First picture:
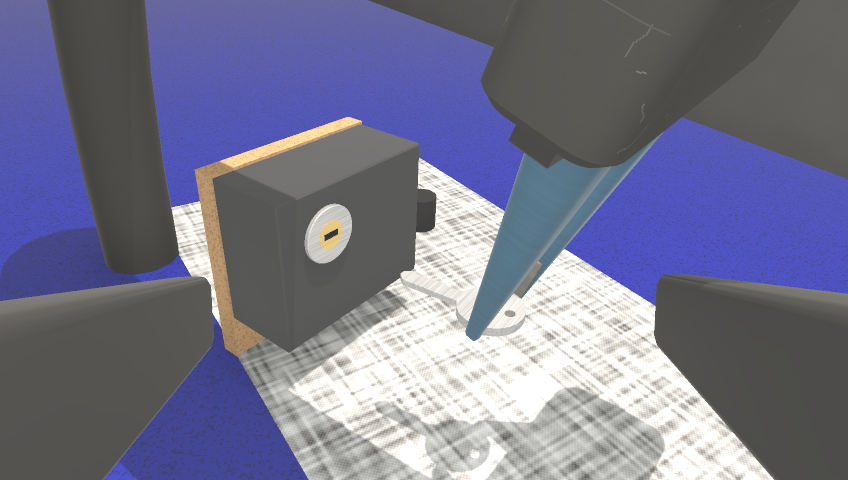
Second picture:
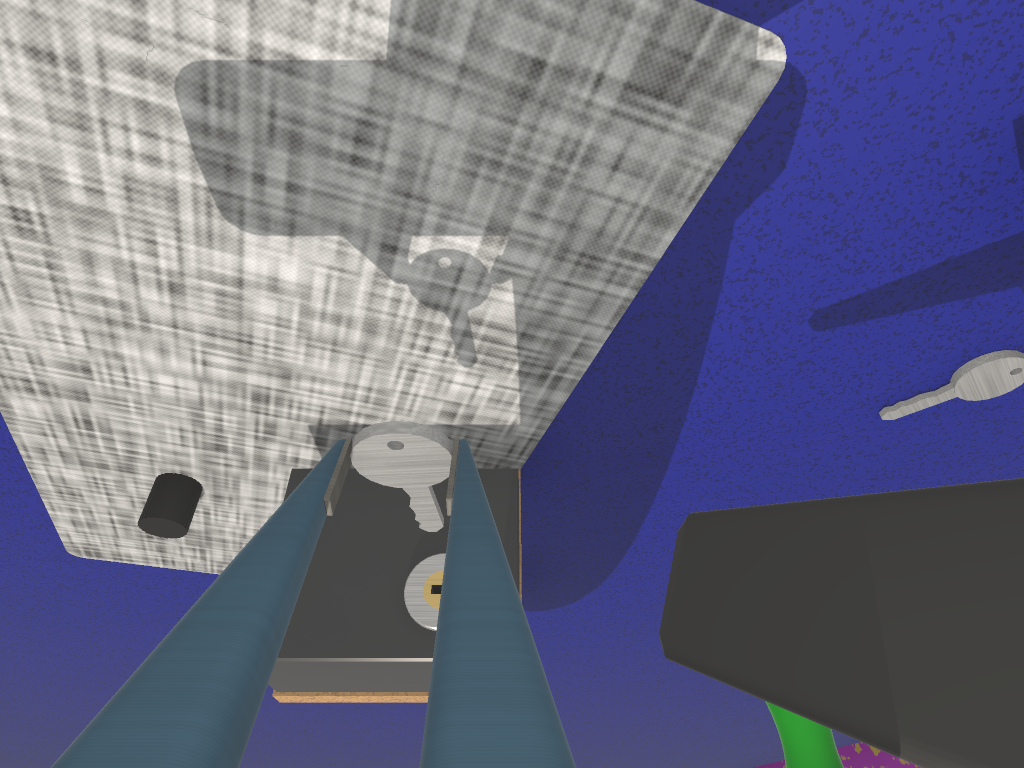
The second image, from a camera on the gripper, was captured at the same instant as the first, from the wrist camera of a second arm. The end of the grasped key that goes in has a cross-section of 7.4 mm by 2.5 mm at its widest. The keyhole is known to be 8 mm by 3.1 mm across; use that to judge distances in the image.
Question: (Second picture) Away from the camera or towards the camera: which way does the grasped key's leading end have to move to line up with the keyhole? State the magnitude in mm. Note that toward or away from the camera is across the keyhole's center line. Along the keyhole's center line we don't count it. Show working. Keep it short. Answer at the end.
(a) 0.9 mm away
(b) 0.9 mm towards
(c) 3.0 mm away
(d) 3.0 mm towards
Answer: The second picture: tip at (433, 528), keyhole at (443, 589)
The first picture: tip at (401, 275), keyhole at (331, 234)
Let g be the gap along the axis, d the offset away from the second picture's camera, and s the offset to the right in the second picture
s ≈ 1.0 mm
In the second picture it looks 17.5 mm out along the axis: 0.38 g + 0.93 d - 0.01 s = 17.5
In the first picture it looks 31.4 mm out along the axis: 0.78 g + 0.52 d - 0.35 s = 31.4
Solving: g = 38.7 mm, d = 3.0 mm
So: d

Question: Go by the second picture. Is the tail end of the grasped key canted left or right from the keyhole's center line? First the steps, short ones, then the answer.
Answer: Tip at (433, 528)
50 mm back along its center line: (392, 430)
If it were straight, that would be at (412, 429)
The difference has a component of 19.2 px left
At about 4.37 px/mm, that's 19.2 / 4.37 = 4.4 mm
Its tail end leans asin(4.4 / 50) = 5° that way, so its tip points right
So: left
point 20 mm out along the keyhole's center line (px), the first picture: (366, 251)
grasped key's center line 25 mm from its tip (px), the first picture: (457, 297)
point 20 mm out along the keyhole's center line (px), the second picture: (437, 565)
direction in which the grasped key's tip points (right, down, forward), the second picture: [0.09, 0.63, 0.77]
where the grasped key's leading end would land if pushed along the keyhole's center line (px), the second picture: (443, 579)
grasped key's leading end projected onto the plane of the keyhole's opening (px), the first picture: (331, 241)

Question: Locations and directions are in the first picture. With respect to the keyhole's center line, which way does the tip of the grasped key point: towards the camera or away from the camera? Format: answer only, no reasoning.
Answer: towards

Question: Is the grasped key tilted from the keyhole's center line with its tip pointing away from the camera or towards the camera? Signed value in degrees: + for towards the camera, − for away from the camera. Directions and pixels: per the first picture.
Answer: 4
